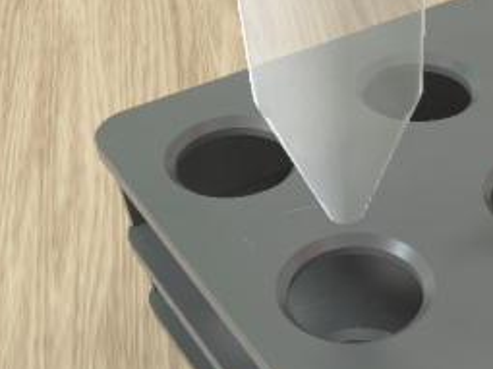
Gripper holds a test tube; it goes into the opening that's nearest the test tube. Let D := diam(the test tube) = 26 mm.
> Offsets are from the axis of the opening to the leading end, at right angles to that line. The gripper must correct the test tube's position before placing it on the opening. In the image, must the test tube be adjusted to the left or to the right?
To the right
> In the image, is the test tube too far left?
Yes
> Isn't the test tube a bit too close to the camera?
No
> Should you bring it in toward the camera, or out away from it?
In toward the camera
